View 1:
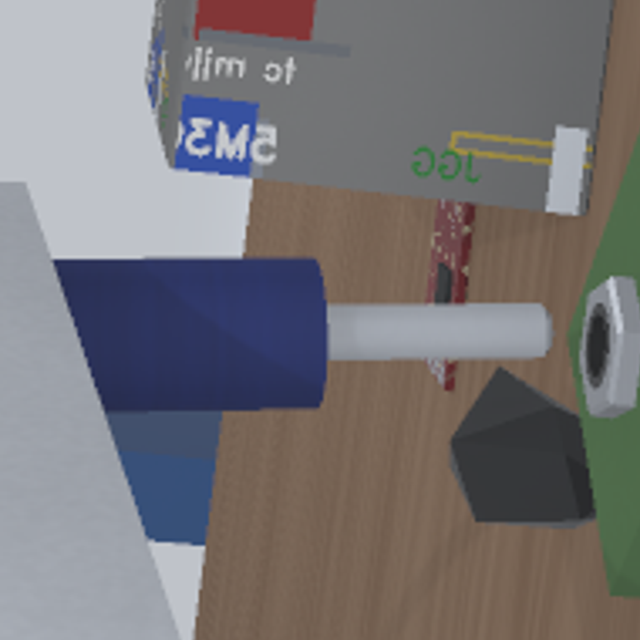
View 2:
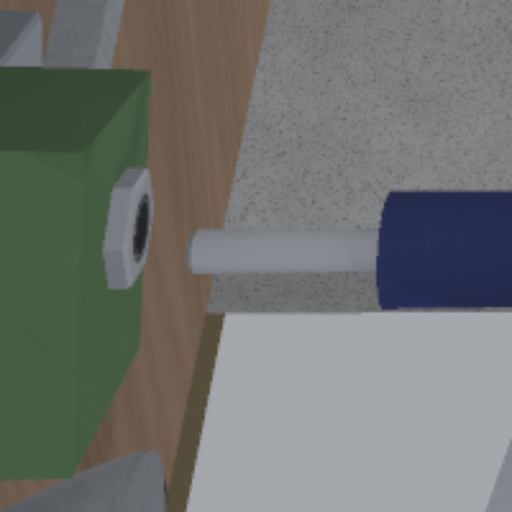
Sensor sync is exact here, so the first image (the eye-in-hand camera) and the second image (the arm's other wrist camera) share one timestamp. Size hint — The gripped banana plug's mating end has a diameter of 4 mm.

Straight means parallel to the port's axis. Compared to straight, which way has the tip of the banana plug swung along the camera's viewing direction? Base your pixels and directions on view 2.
Away from the camera
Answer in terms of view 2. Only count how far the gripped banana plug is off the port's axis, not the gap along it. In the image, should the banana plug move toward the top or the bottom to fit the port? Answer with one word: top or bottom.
top
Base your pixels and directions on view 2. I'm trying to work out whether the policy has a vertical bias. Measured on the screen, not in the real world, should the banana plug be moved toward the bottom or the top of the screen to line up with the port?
Top
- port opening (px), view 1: (597, 345)
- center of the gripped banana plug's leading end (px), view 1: (548, 330)
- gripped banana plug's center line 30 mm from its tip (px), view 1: (155, 334)
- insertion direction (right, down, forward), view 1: [0.99, 0.13, 0.08]
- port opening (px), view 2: (141, 227)
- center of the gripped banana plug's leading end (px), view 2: (190, 251)
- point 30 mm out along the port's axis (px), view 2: (470, 229)
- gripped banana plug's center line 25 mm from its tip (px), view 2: (462, 248)
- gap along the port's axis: 0.0045 m
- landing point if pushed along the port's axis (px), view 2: (138, 251)
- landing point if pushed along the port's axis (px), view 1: (605, 336)
